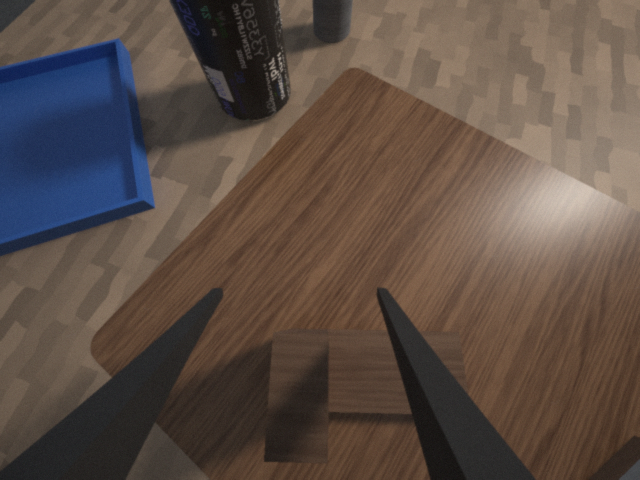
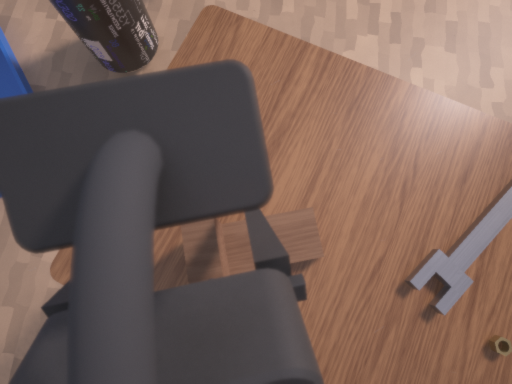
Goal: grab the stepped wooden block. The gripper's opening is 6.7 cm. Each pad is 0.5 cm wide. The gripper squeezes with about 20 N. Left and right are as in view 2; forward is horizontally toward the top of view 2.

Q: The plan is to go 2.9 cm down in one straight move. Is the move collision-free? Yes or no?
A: Yes
